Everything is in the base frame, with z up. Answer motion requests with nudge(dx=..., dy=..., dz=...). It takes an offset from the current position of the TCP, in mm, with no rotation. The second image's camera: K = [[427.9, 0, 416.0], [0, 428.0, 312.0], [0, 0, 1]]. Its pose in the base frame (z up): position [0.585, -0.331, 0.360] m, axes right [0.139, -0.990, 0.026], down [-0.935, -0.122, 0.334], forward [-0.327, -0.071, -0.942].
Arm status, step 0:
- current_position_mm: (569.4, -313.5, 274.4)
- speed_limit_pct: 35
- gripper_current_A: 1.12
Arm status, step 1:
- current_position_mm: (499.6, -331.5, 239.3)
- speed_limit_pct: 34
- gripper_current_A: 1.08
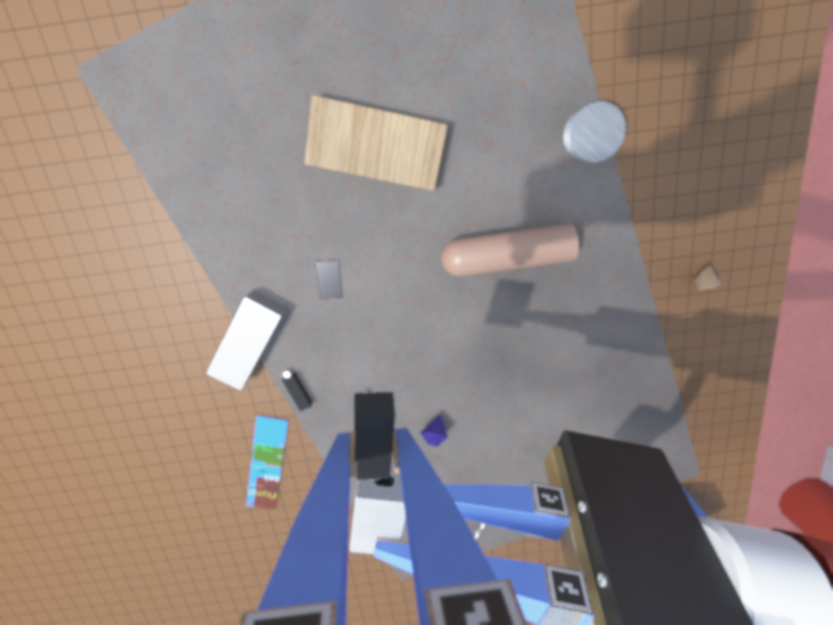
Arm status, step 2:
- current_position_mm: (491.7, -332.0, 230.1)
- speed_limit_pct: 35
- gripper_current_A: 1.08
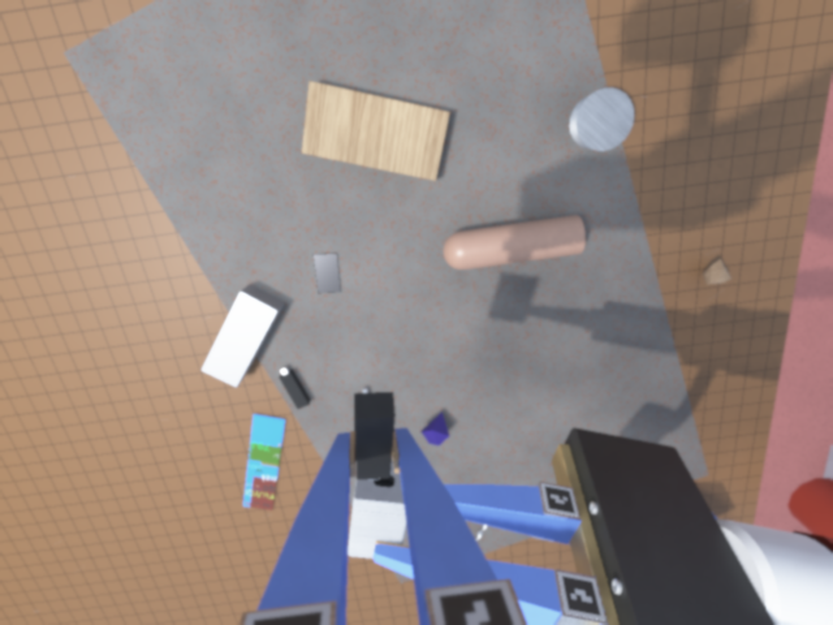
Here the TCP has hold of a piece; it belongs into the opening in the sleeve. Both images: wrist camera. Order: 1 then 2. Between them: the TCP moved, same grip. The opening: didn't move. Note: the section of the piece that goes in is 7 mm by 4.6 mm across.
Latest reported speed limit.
35%
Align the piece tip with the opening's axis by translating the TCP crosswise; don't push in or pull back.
nudge(dx=1.4, dy=-5.1, dz=-7.1)
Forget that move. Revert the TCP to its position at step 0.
nudge(dx=77.7, dy=18.5, dz=44.3)
